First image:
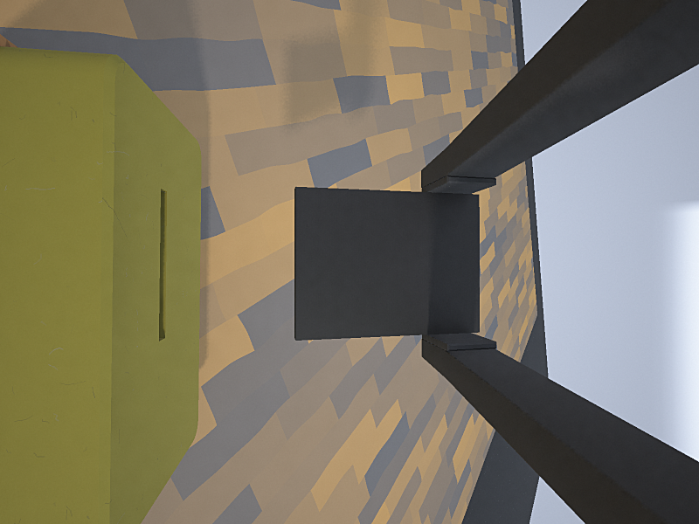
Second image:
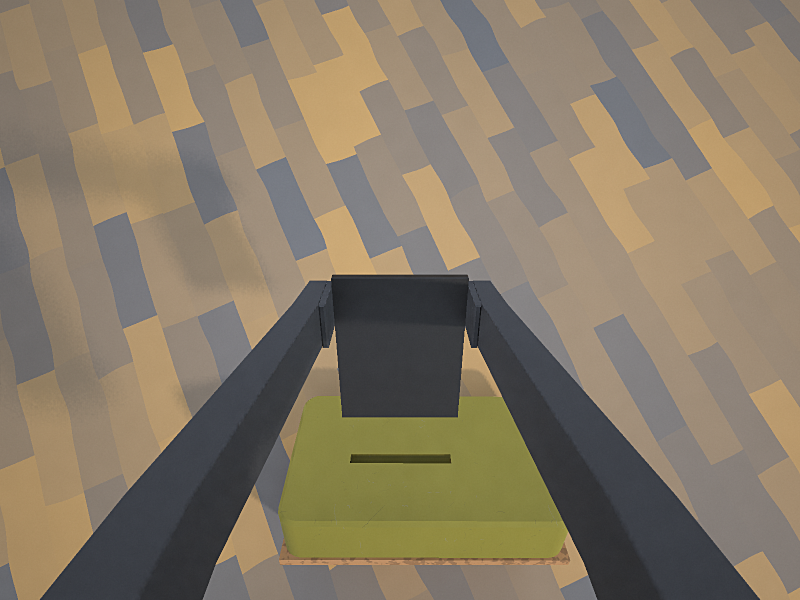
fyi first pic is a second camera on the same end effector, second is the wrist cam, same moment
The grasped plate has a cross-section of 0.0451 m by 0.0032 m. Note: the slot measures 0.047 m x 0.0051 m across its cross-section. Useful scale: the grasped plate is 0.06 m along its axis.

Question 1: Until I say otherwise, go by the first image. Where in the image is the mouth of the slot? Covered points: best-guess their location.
(163, 264)

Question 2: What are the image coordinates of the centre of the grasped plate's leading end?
(294, 263)

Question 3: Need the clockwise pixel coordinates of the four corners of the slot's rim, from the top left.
(160, 188), (167, 191), (165, 338), (158, 341)

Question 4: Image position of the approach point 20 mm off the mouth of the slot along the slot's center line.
(228, 265)

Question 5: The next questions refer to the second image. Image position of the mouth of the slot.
(400, 458)

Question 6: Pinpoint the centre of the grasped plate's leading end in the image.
(399, 415)

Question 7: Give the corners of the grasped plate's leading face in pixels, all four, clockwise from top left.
(343, 412), (456, 412), (457, 418), (342, 418)

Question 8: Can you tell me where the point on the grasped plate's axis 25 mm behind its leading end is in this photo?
(399, 362)

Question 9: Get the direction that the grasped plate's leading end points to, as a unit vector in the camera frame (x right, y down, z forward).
[0.00, 0.89, 0.45]

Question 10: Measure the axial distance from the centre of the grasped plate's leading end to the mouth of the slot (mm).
41 mm

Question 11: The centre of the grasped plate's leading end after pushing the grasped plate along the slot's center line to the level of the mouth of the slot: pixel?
(398, 479)

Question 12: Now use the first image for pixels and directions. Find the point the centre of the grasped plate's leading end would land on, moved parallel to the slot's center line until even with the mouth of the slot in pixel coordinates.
(147, 261)

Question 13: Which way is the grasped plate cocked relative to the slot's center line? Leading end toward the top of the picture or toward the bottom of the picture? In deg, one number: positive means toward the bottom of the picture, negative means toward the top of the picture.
1

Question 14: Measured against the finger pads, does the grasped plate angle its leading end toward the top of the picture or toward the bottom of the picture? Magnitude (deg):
0°

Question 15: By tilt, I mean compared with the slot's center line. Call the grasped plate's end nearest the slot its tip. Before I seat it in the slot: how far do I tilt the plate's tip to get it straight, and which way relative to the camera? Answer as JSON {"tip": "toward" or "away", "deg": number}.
{"tip": "away", "deg": 6}

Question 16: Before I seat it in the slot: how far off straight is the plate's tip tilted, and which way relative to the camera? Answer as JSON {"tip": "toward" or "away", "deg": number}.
{"tip": "toward", "deg": 6}

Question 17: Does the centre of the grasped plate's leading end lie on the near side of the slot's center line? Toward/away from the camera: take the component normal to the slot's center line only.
Yes

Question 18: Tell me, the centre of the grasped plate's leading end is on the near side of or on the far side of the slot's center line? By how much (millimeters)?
Near side, 11 mm

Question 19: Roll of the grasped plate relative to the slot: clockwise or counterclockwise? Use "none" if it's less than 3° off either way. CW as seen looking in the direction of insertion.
none

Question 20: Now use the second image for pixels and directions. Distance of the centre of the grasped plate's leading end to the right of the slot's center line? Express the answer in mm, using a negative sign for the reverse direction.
-1

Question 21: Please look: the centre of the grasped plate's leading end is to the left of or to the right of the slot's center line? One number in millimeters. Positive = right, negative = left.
-1
